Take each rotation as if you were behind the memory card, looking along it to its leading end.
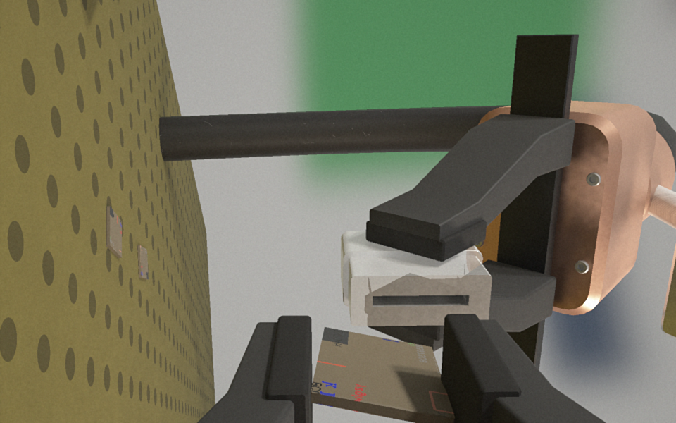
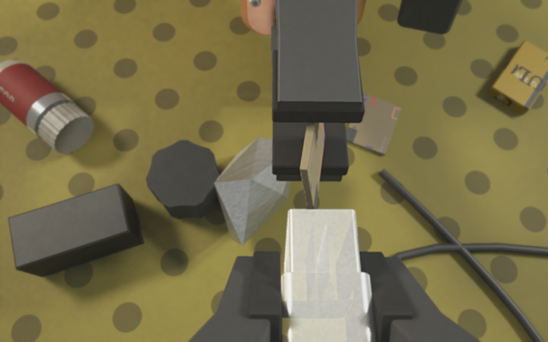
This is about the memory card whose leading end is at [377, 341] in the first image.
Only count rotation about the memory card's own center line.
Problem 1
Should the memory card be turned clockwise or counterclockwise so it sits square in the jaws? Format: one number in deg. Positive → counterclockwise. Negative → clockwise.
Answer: 10

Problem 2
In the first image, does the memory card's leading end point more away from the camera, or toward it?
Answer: Away
